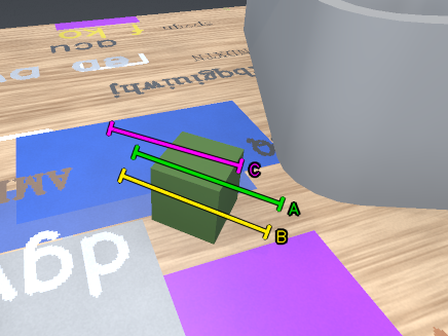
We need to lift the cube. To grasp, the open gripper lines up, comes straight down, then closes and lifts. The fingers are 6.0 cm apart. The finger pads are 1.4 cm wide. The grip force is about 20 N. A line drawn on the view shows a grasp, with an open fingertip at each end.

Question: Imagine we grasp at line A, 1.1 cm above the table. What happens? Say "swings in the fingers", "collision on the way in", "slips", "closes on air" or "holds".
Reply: holds
